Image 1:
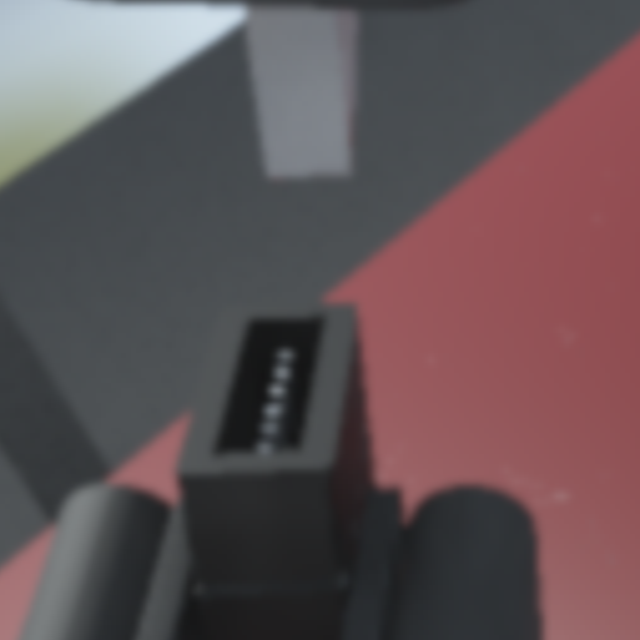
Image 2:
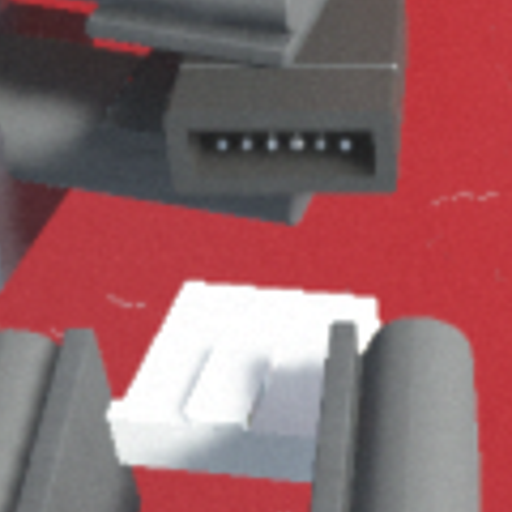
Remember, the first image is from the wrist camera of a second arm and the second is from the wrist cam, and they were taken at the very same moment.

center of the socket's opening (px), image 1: (272, 381)
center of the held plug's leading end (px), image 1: (315, 99)
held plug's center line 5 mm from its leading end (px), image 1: (306, 29)
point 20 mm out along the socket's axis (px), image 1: (234, 101)
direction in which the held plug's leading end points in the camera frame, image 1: [-0.02, 0.75, 0.66]
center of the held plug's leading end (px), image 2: (283, 309)
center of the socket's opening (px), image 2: (282, 153)
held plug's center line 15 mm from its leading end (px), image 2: (235, 419)
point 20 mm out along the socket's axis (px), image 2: (260, 274)
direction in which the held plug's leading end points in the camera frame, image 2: [0.16, -0.62, 0.77]
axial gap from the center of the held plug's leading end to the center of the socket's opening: 19 mm
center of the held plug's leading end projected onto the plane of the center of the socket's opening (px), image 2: (302, 192)
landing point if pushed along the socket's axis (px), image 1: (345, 366)

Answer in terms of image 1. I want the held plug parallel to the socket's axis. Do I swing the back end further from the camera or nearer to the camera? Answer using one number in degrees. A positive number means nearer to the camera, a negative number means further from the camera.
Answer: -11

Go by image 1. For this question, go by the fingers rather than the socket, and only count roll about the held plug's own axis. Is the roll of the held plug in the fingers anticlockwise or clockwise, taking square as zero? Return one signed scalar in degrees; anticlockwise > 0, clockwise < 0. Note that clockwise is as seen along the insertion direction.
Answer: 0

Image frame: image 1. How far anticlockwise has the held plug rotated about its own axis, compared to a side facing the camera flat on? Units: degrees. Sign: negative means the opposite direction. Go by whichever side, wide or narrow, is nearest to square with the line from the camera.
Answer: -5

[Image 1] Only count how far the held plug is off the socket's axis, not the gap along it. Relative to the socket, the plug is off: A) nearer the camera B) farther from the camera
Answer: B

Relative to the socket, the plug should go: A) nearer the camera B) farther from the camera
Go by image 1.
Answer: A

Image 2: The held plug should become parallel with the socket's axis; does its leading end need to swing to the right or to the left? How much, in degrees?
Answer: left, 10 deg
